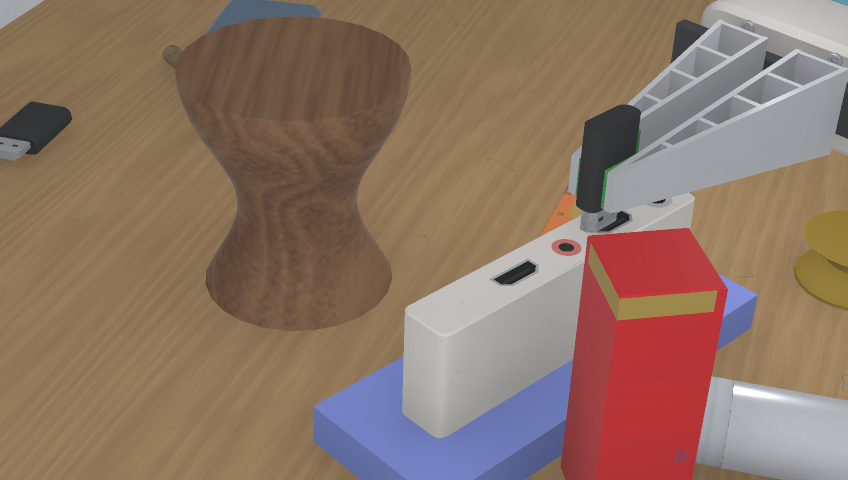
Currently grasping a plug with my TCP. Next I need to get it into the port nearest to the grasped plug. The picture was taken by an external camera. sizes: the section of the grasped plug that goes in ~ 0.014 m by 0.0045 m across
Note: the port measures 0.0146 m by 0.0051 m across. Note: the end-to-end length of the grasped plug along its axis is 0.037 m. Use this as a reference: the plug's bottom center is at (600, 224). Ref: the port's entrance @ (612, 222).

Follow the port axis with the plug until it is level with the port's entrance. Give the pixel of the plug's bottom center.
(599, 228)
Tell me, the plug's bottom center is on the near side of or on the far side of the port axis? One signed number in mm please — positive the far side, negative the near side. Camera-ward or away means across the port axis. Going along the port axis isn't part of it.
-4.1
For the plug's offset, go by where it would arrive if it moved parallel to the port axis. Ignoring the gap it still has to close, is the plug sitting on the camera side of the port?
Yes
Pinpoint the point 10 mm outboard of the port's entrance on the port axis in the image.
(616, 194)
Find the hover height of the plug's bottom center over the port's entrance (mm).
1.4
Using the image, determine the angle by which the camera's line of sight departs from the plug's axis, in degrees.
58
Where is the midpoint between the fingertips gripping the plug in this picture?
(591, 184)
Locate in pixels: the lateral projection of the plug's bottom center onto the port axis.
(613, 218)
